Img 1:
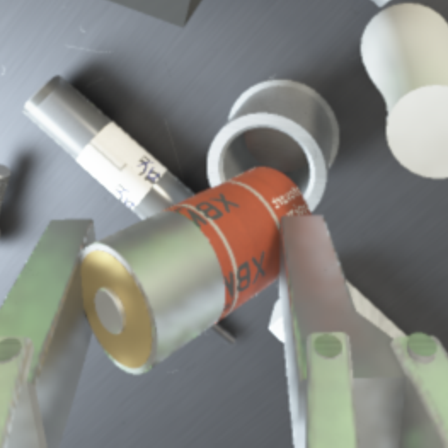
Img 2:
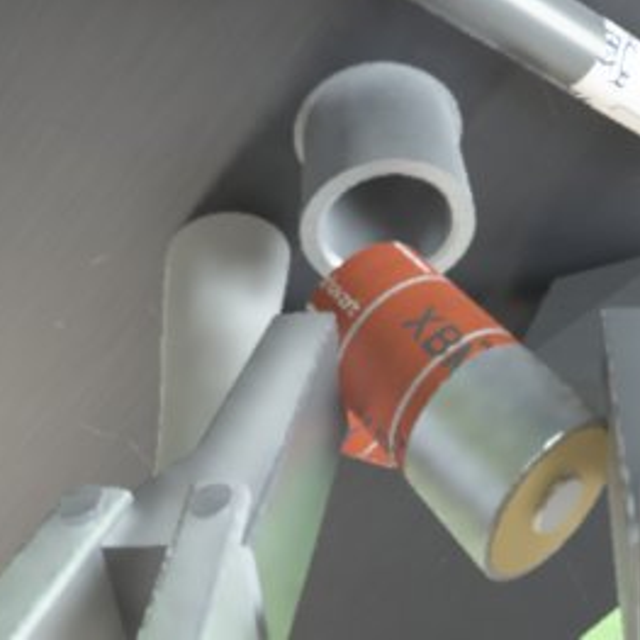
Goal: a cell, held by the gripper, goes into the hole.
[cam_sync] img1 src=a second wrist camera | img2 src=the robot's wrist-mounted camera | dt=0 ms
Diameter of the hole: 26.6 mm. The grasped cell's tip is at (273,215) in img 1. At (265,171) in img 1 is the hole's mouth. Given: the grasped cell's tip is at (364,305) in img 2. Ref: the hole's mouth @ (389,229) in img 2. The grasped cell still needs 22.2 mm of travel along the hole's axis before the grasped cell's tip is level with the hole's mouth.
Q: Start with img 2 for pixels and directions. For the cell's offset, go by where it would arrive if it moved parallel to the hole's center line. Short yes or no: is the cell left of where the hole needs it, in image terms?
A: Yes
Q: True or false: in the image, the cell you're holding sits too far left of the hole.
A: True
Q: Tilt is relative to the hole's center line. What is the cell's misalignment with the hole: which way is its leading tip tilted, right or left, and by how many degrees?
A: Left, 30 degrees
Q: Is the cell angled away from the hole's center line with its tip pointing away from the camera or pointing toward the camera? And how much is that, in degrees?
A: away, 3°
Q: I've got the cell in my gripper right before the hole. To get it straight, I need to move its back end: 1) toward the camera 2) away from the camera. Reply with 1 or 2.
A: 2
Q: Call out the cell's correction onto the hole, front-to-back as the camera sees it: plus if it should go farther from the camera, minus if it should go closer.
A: +2.4 mm
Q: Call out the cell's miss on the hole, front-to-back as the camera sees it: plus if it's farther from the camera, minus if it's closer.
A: -2.4 mm
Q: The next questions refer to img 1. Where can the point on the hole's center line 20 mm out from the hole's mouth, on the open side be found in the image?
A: (252,200)
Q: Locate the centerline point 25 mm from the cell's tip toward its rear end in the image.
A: (204,255)
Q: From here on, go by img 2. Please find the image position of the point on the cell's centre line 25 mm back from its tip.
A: (448,391)
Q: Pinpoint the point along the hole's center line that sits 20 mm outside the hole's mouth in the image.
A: (397,301)
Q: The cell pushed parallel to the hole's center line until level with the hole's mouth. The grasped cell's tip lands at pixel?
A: (359,223)
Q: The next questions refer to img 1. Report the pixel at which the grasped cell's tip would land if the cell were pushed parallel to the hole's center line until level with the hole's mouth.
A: (285,181)
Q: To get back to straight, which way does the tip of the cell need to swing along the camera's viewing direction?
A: Away from the camera
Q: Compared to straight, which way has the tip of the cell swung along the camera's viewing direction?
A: Toward the camera
